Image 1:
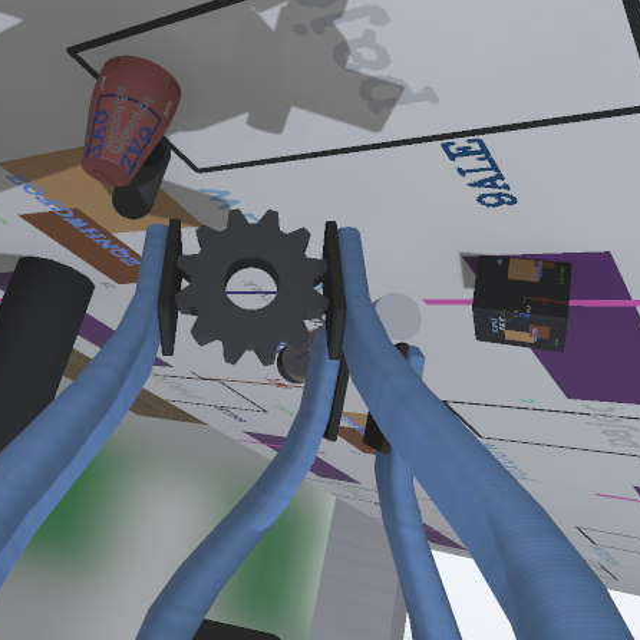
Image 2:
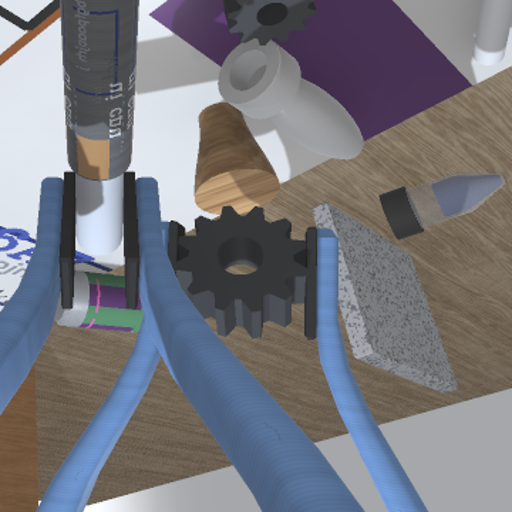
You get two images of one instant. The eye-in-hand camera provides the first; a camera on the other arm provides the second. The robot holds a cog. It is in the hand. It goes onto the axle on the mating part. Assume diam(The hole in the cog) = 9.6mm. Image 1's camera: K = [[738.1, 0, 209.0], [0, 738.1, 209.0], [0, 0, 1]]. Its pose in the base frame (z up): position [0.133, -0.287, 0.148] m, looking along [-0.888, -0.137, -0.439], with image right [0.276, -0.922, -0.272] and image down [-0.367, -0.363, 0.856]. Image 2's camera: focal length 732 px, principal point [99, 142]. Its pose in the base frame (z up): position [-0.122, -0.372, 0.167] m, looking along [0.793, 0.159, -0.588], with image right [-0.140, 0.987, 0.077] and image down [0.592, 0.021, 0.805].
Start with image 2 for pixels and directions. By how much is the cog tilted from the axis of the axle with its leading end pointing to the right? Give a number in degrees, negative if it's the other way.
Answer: -10

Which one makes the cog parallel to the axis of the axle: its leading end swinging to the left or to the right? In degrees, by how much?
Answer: right, 10°

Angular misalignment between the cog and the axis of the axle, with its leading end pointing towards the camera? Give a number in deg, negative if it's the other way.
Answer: -1

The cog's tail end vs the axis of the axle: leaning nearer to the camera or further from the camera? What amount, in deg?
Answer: nearer, 1°

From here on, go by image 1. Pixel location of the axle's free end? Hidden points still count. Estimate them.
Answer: [398, 316]

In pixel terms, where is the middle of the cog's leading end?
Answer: [251, 293]

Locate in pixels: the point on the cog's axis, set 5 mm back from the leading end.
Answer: [251, 287]

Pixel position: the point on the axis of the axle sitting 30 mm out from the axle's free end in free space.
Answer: [468, 283]

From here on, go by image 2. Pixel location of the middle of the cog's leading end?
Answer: [240, 255]

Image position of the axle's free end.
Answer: [99, 236]

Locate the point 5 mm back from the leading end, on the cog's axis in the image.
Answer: [241, 269]

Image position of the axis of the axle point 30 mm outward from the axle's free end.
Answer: [99, 311]

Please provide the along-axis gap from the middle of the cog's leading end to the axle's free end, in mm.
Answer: 2.4 mm

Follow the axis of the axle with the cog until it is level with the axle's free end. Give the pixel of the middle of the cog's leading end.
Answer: [242, 248]

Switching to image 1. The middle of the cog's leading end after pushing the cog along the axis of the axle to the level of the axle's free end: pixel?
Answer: [249, 295]
